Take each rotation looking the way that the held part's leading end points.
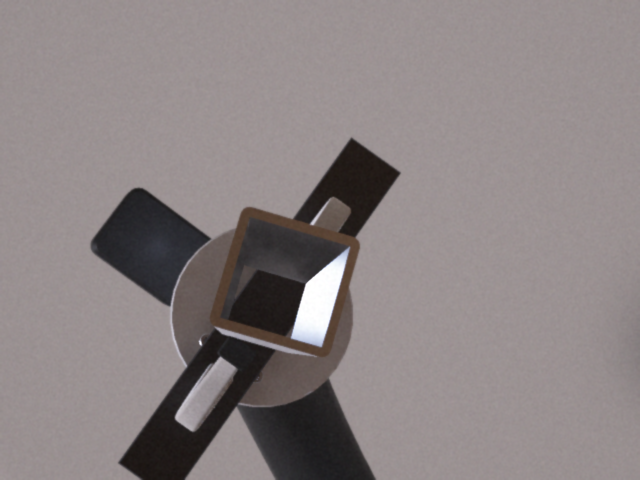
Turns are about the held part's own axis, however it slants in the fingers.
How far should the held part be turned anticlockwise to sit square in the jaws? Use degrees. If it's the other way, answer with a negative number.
19

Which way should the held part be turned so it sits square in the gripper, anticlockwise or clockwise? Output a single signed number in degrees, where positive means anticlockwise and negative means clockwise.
19

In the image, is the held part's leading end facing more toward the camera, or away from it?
Toward
